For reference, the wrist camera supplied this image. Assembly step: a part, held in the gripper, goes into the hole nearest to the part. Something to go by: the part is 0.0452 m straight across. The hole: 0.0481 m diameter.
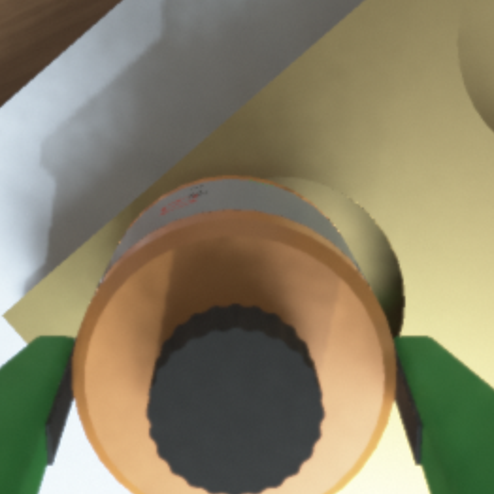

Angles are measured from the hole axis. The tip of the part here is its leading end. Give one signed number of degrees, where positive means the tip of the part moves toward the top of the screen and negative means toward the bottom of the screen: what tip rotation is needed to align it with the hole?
-7
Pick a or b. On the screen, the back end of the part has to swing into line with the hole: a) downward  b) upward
b
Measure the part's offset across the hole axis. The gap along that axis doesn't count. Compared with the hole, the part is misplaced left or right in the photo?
Left
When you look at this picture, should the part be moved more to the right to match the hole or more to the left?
right
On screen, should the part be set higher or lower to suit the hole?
lower
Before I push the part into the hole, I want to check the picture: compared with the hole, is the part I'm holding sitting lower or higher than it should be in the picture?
higher
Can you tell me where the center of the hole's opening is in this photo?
[278, 303]
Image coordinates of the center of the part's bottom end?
[232, 298]
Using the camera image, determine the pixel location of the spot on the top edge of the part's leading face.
[232, 185]
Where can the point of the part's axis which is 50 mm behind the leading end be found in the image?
[234, 392]
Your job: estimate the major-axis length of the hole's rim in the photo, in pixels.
253 px
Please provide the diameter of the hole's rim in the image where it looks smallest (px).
249 px
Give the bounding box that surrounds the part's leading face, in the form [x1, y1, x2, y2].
[118, 185, 346, 406]
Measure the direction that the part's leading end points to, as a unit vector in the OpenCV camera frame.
[-0.01, -0.20, 0.98]
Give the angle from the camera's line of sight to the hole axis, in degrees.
9°
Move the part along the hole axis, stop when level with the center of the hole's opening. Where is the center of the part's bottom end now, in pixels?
[232, 290]
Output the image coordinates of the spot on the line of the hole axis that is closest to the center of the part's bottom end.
[281, 311]
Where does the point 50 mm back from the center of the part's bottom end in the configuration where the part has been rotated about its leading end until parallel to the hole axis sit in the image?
[234, 350]
